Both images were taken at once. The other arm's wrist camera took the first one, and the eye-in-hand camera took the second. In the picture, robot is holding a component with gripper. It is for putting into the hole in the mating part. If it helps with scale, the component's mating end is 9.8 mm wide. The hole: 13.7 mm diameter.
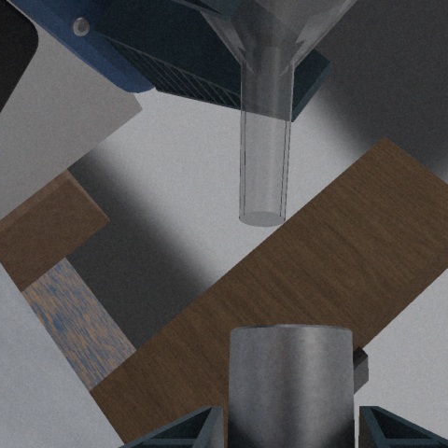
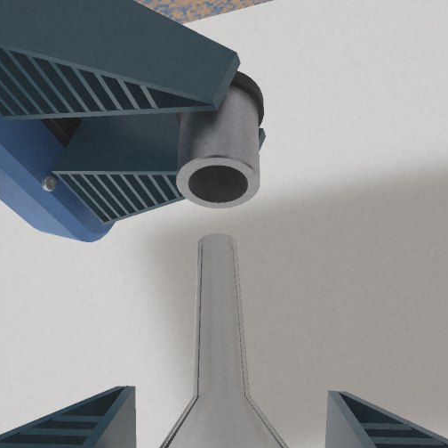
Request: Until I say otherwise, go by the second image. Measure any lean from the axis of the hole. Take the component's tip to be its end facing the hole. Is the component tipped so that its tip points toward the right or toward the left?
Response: Its tip points toward the left.
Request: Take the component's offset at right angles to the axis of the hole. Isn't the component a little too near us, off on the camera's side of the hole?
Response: Yes
